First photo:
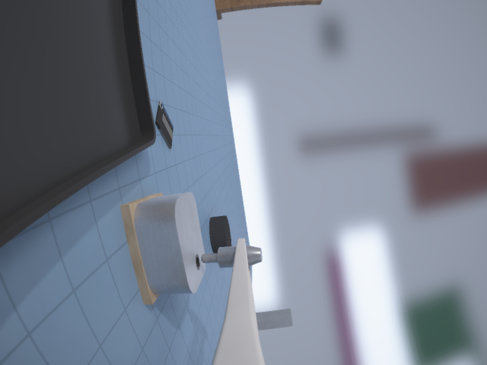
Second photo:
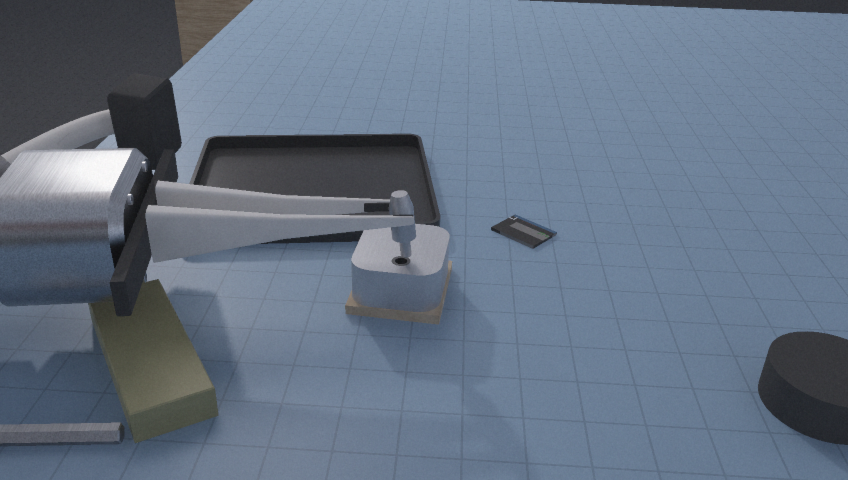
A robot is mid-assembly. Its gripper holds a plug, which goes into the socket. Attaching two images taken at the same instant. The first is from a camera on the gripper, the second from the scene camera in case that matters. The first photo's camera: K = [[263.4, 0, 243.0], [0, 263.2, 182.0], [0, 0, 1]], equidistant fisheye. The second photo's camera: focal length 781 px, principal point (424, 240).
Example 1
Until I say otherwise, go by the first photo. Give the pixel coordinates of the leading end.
(202, 258)

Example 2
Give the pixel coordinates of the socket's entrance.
(197, 262)

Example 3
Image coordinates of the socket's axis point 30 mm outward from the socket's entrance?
(249, 256)

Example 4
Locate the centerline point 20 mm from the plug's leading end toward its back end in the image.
(235, 256)

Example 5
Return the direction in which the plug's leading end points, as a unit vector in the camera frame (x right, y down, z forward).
[-0.98, 0.12, 0.16]

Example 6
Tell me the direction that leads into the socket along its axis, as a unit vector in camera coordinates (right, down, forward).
[-0.99, 0.13, 0.05]

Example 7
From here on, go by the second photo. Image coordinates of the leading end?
(406, 256)

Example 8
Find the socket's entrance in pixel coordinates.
(401, 261)

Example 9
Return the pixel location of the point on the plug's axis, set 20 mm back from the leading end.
(402, 220)

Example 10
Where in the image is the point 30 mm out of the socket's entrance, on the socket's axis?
(401, 207)

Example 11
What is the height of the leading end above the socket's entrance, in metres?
0.0025

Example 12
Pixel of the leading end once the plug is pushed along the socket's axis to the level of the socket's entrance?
(406, 260)

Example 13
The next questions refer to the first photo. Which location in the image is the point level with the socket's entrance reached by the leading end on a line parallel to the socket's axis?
(198, 258)

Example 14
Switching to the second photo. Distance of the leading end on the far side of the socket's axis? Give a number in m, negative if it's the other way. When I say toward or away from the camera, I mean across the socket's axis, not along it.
0.0007

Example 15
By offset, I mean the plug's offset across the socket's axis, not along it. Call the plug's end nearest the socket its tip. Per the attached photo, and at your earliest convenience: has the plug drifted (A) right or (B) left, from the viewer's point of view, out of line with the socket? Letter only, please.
A

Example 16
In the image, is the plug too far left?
No

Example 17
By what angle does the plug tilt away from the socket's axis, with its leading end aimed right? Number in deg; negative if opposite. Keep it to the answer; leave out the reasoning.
7

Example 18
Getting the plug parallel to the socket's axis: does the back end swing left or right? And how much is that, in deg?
7° right
